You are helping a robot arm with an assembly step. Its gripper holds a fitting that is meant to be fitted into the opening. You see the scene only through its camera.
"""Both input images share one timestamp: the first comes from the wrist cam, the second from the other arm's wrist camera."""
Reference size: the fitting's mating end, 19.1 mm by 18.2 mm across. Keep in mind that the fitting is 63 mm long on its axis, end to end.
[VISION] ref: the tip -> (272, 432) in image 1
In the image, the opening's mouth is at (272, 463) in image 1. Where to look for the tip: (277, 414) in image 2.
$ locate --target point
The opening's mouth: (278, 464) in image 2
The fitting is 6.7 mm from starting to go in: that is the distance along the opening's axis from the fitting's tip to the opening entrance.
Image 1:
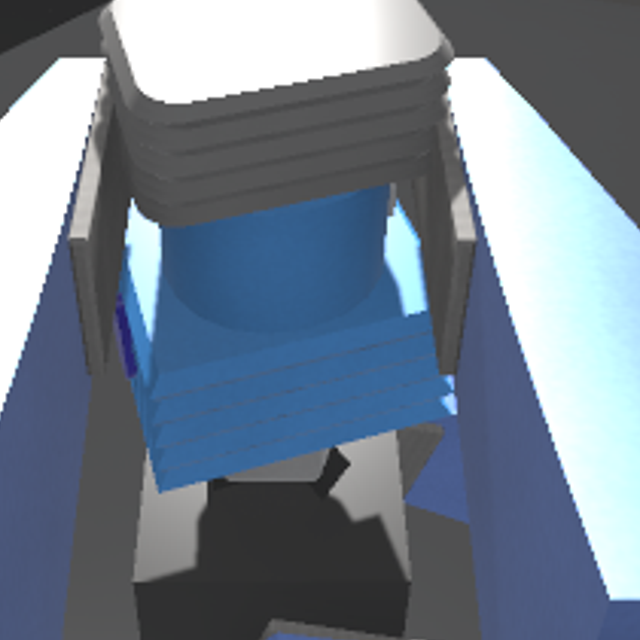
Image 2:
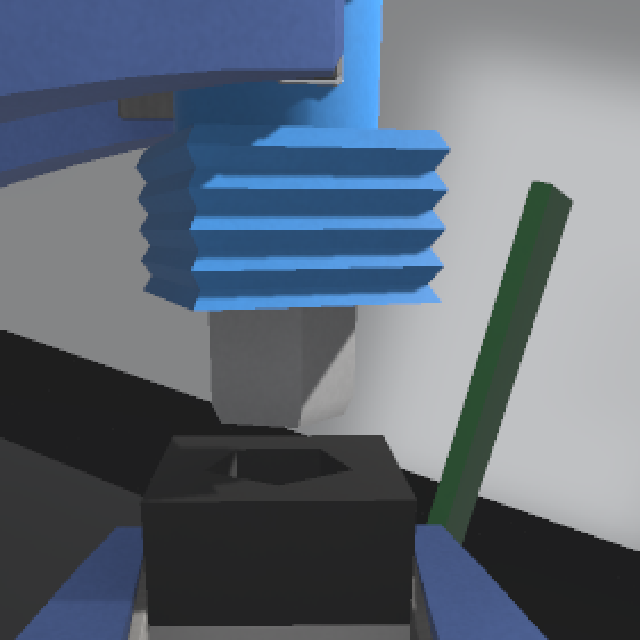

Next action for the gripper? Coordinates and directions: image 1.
Roll the fitting 17° clockwise, as seen from its tail end. Then slide it straight in.
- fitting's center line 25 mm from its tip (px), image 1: (272, 297)
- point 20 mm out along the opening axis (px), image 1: (272, 364)
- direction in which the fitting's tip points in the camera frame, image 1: [-0.01, 0.81, 0.59]
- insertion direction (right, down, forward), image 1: [-0.01, 0.81, 0.59]
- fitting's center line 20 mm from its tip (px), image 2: (276, 254)
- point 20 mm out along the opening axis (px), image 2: (277, 310)
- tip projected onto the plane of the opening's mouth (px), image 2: (278, 464)
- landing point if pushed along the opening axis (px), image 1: (272, 464)
